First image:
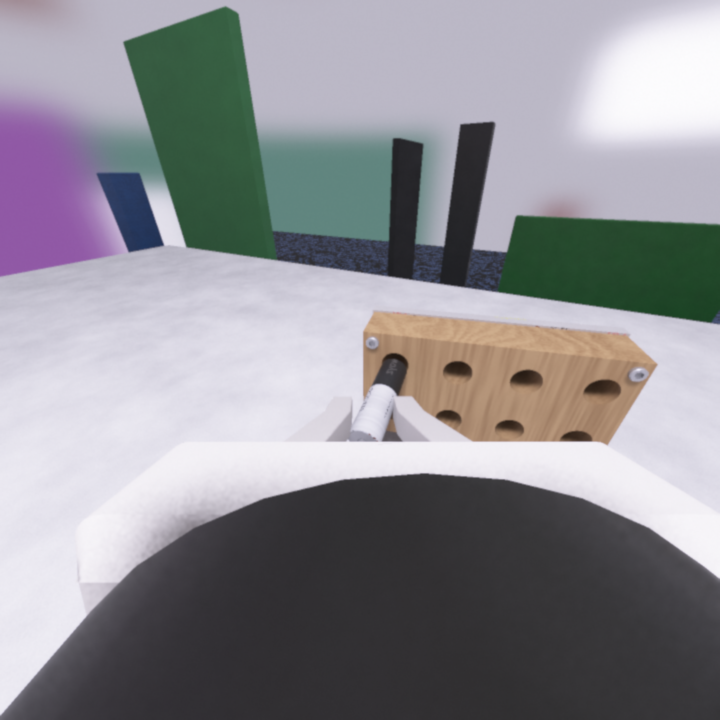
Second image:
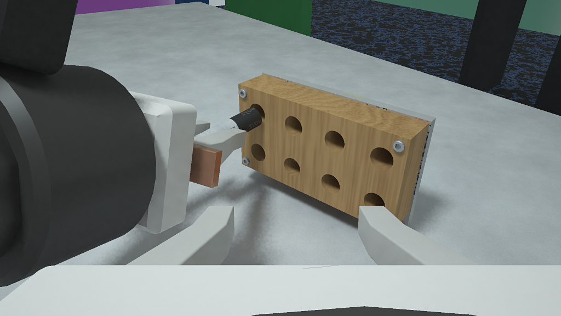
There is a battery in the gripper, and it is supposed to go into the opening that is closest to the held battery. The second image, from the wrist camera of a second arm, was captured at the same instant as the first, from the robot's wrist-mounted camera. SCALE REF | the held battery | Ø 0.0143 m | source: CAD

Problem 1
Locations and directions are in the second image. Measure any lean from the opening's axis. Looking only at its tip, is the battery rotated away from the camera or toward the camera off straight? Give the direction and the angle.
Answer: Toward the camera, 8°
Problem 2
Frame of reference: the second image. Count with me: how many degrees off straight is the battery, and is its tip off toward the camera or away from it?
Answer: 8 degrees, toward the camera.
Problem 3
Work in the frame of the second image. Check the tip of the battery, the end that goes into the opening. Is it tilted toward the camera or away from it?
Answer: Toward the camera
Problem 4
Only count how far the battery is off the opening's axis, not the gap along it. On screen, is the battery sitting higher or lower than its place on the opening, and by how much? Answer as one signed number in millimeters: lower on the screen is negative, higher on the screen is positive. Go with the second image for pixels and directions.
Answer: -1.3 mm
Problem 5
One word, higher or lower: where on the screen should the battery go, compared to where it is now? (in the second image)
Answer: higher
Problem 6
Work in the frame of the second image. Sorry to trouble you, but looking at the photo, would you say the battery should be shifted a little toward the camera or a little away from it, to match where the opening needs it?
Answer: toward
